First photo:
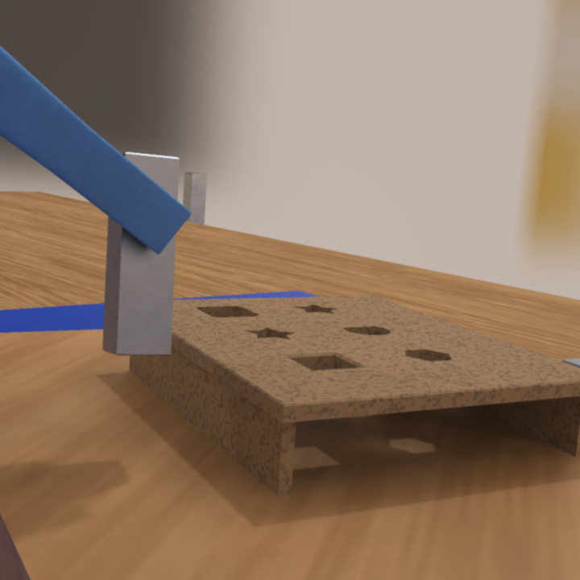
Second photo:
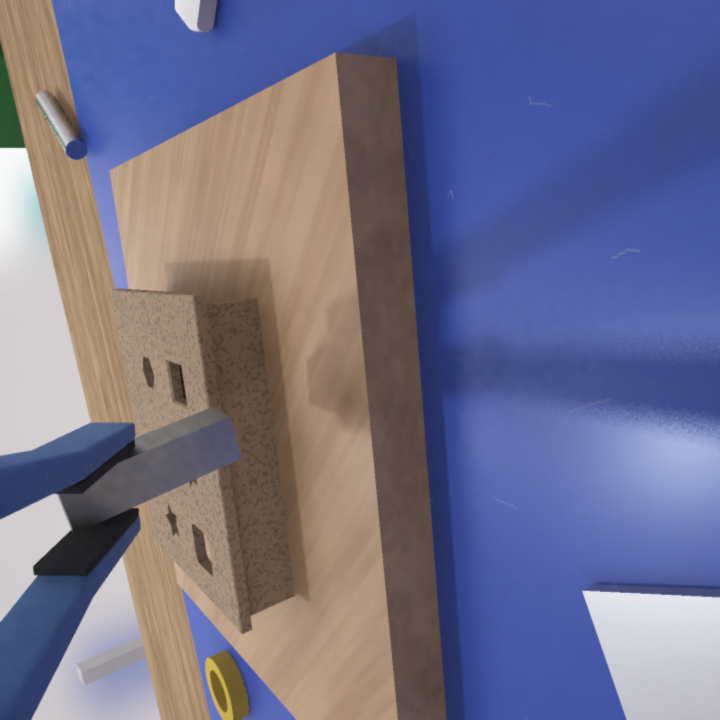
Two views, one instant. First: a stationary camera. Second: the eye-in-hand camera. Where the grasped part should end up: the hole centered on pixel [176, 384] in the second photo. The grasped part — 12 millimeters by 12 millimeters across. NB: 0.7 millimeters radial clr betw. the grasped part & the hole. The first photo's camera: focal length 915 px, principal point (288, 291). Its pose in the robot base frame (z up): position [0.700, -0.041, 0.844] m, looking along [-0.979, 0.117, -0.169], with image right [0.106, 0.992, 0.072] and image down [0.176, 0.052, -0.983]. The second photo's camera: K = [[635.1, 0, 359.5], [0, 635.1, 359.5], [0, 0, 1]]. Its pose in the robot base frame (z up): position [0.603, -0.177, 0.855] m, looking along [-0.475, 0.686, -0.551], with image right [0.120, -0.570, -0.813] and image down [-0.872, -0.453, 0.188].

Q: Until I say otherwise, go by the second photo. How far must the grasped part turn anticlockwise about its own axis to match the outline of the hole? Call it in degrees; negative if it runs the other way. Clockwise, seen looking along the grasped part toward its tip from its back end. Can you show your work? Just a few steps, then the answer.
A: Across its tip, its midline runs from (222, 411) to (234, 451)
Matched to the hole, that would run from (222, 410) to (234, 451)
So it's rolled about 2° clockwise
Final answer: +2
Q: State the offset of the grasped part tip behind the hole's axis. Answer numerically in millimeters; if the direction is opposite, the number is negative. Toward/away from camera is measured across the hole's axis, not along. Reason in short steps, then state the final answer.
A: The second photo: tip at (228, 431), hole at (176, 384)
The first photo: tip at (136, 353), hole at (324, 360)
Let g be the gap along the axis, d the offset away from the second photo's camera, and s the offset downward in the second photo
s ≈ 16.9 mm
In the second photo it looks -10.3 mm out along the axis: 0.95 g + 0.3 d - 0.01 s = -10.3
In the first photo it looks -41.4 mm across the axis (right is positive): 0.71 d - 0.71 s = -41.4
Solving: g = 2.4 mm, d = -41.4 mm
Final answer: -41.4
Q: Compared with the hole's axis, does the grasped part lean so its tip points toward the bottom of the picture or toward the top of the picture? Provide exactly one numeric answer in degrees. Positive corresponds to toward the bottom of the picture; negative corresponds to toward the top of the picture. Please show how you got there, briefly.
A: Tip at (228, 431)
30 mm back along its center line: (115, 479)
If it were straight, that would be at (112, 462)
The difference has a component of 17.6 px toward the bottom of the picture
At about 4.15 px/mm, that's 17.6 / 4.15 = 4.2 mm
Its back end leans asin(4.2 / 30) = 8° that way, so its tip points toward the top of the picture
Final answer: -8
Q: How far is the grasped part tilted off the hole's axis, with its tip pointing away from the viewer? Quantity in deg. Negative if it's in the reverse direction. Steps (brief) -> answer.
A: Tip at (228, 431)
30 mm back along its center line: (115, 479)
If it were straight, that would be at (112, 462)
The difference has a component of 2.3 px away from the viewer
At about 0.88 px/mm, that's 2.3 / 0.88 = 2.6 mm
Its back end leans asin(2.6 / 30) = 5° that way, so its tip points toward the viewer
Final answer: -5
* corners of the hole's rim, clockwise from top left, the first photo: (286, 355), (334, 352), (363, 366), (313, 369)
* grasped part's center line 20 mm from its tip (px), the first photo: (140, 262)
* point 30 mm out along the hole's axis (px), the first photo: (334, 235)
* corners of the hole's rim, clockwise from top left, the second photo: (166, 361), (180, 366), (187, 407), (172, 400)
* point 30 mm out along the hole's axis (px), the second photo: (78, 405)
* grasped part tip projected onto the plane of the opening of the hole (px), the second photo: (236, 429)
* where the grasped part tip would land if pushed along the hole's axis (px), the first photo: (135, 364)
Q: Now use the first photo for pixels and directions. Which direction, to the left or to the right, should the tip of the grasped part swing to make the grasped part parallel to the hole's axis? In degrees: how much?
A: 1 degree left
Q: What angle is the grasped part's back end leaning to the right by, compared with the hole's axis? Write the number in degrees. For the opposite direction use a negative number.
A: -1
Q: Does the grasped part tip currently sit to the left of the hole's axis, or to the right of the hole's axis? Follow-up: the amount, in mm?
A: 43.0 mm left
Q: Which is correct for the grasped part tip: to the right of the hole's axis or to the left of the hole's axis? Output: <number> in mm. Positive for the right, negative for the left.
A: -43.0
